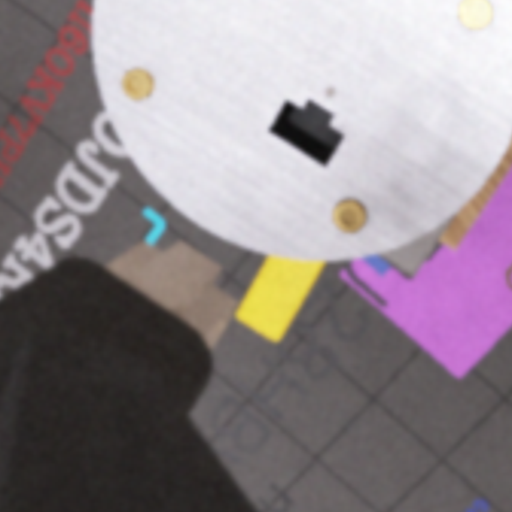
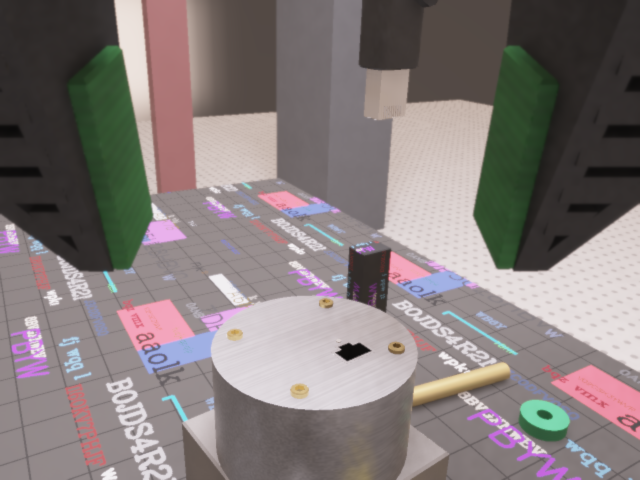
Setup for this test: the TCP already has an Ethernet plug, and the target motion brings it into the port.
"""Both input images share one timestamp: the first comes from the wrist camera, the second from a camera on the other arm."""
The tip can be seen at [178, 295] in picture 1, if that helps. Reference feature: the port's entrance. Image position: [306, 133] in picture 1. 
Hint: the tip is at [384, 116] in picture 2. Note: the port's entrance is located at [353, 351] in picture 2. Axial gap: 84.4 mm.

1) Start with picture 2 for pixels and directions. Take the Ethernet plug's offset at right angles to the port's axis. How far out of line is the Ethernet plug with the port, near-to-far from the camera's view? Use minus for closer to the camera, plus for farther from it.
+5.3 mm
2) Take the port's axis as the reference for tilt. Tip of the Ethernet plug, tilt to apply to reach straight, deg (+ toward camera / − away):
2.1°
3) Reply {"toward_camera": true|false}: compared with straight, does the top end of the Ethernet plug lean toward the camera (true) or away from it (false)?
{"toward_camera": true}
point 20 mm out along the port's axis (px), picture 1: [276, 152]
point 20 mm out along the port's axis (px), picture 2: [356, 303]
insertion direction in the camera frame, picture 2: [-0.02, 0.93, 0.38]
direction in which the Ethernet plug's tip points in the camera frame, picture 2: [-0.03, 0.91, 0.41]
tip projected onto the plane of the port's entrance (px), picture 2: [368, 345]
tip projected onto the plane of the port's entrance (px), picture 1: [343, 155]
